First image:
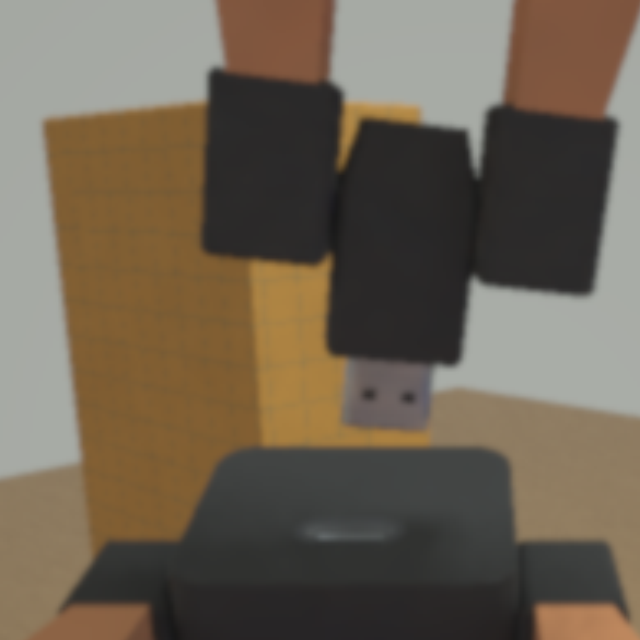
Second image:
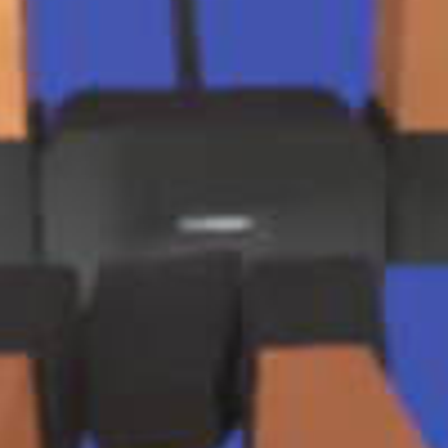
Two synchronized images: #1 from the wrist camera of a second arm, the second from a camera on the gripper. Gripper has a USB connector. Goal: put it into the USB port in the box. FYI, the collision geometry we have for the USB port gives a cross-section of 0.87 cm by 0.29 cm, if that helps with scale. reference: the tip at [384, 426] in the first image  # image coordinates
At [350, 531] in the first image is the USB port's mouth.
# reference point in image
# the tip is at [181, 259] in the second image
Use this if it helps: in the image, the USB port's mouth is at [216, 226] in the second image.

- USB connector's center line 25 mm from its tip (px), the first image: [411, 152]
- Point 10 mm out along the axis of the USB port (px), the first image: [345, 439]
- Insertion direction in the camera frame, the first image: [0.00, 0.90, 0.44]
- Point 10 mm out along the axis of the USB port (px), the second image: [223, 256]
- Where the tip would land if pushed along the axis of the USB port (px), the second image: [176, 224]
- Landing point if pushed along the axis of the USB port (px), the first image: [388, 532]

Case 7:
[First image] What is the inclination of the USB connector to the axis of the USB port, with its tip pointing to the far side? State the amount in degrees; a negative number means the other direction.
-8

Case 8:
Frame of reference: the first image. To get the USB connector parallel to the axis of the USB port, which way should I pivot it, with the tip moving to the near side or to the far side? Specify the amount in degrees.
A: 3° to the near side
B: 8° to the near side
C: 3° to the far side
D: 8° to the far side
D

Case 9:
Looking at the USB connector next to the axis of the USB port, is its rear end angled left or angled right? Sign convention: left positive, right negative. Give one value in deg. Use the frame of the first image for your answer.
-8

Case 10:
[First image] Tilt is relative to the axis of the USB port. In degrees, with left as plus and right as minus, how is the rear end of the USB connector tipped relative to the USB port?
-8°

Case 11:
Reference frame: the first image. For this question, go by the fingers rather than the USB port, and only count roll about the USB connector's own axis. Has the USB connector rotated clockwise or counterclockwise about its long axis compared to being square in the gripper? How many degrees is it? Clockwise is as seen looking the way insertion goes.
Counterclockwise, 5°

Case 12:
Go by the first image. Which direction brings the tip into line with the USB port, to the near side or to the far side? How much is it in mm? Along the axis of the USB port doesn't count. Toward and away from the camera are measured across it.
Far side, 0.6 mm

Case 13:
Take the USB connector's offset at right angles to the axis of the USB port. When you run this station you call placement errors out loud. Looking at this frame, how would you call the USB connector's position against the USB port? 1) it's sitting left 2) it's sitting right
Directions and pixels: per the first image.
2

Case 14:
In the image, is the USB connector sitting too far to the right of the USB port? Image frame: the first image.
Yes

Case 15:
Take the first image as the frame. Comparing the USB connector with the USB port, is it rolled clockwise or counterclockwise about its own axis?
Counterclockwise

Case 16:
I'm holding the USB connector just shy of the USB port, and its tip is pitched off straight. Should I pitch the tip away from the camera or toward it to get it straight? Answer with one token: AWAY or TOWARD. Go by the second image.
AWAY

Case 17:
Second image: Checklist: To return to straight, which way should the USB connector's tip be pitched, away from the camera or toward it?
The tip should be pitched 7° away from the camera.
